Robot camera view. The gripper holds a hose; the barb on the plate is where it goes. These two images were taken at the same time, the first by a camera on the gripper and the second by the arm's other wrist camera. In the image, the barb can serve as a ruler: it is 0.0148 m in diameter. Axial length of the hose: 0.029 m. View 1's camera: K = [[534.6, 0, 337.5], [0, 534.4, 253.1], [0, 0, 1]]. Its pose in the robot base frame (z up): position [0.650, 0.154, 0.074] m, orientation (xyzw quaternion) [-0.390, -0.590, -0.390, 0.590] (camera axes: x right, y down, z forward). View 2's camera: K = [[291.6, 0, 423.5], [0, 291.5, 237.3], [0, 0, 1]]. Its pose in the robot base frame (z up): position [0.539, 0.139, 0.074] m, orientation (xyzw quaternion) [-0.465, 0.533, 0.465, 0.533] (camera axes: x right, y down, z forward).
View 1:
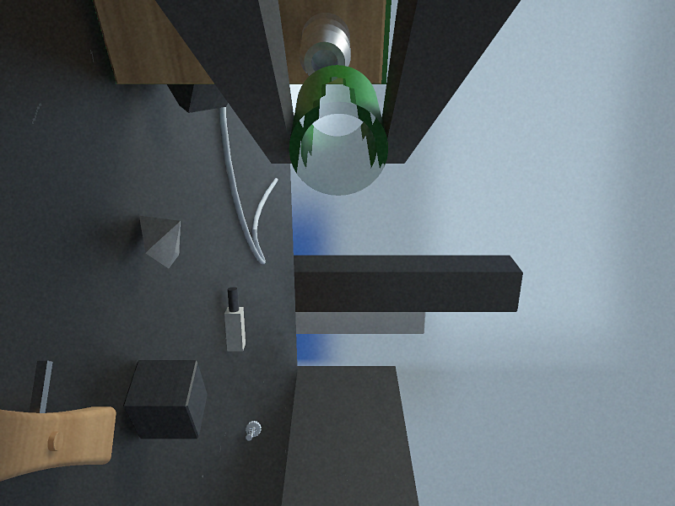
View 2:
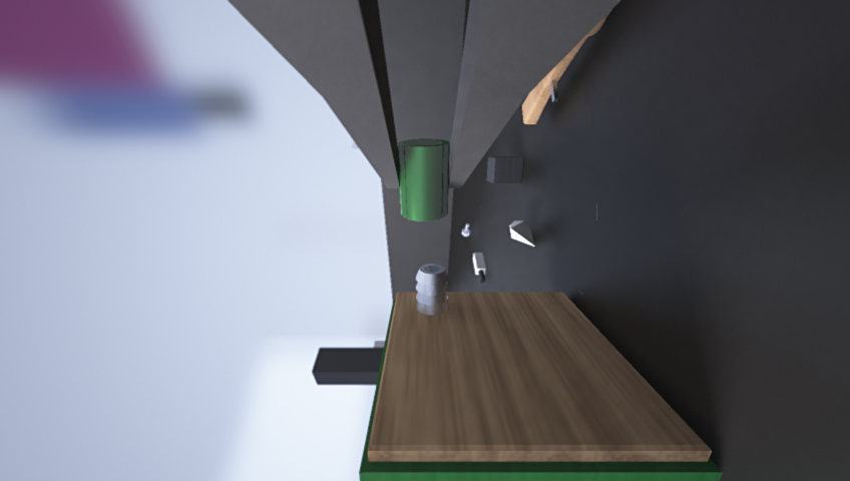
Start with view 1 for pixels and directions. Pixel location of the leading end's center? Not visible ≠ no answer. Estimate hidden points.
(337, 106)
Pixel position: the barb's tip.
(324, 62)
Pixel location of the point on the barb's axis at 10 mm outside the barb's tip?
(323, 77)
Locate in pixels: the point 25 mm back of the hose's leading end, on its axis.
(338, 144)
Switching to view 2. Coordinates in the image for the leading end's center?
(424, 212)
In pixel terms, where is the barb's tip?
(432, 268)
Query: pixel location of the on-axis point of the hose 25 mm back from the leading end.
(423, 152)
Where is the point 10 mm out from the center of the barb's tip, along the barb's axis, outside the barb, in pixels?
(432, 247)
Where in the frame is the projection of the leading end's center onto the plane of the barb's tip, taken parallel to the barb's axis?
(424, 268)
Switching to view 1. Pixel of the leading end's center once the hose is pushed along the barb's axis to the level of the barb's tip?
(337, 64)
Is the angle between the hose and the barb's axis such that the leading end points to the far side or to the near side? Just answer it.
far side
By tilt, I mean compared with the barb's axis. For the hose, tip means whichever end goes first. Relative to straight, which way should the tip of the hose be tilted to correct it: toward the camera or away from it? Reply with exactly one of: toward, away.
toward
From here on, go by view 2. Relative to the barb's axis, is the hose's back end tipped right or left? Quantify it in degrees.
left, 1°
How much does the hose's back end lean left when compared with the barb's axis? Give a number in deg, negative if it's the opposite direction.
1
